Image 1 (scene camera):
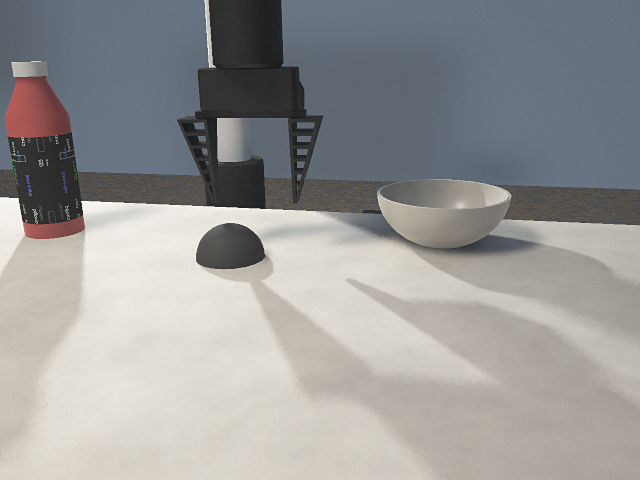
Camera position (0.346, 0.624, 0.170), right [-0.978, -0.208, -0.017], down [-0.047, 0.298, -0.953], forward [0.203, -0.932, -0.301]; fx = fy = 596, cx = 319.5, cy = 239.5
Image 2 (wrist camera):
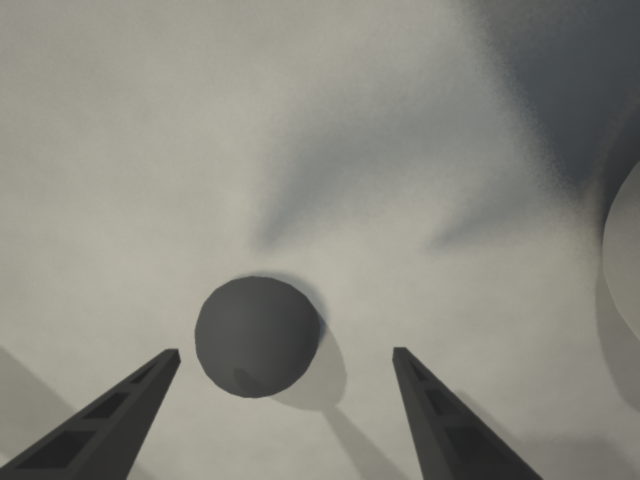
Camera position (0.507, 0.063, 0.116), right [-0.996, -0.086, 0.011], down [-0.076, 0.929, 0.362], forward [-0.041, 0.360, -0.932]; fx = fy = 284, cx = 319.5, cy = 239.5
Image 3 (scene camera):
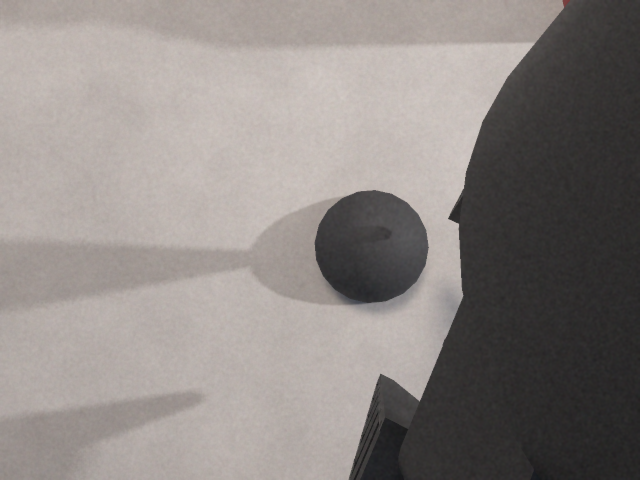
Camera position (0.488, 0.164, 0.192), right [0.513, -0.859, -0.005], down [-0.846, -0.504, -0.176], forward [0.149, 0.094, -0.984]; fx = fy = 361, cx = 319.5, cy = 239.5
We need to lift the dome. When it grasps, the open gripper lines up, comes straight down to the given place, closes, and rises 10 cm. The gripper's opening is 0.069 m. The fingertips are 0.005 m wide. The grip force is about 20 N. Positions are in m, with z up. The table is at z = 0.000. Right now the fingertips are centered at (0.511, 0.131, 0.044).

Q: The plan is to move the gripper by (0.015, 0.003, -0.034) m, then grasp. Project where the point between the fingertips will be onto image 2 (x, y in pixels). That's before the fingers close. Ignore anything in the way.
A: (258, 299)

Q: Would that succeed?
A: No

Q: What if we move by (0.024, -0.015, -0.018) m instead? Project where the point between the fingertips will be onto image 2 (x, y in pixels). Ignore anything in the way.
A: (227, 279)

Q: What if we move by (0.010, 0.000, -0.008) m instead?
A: (260, 335)

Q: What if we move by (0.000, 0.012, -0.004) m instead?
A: (286, 371)
